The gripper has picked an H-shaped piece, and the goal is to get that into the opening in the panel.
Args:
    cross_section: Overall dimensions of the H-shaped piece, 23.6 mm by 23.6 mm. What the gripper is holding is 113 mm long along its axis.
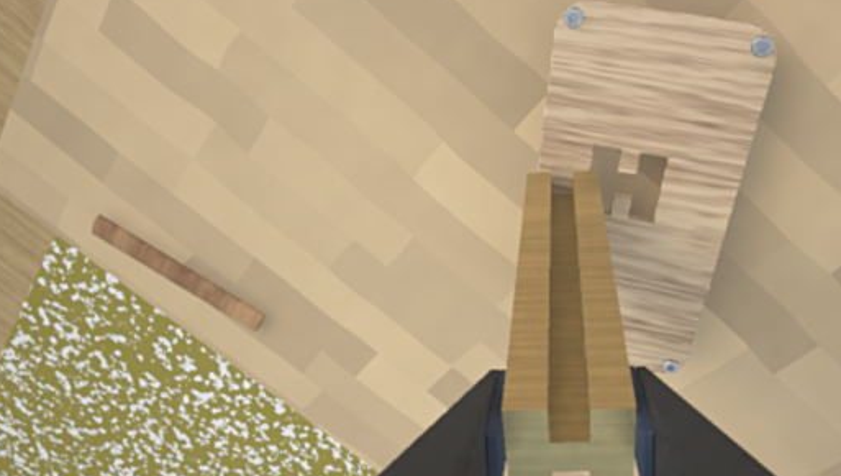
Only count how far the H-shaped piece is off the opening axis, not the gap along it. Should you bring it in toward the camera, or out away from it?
In toward the camera
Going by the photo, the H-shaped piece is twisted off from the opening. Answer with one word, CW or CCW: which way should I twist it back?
CW
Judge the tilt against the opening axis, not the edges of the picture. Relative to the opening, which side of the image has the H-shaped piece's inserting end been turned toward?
Left
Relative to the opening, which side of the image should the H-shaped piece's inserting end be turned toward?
Right
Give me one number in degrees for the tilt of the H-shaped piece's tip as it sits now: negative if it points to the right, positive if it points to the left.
+10°
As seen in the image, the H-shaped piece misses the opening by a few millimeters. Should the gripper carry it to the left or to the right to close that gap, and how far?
To the right, 19 mm
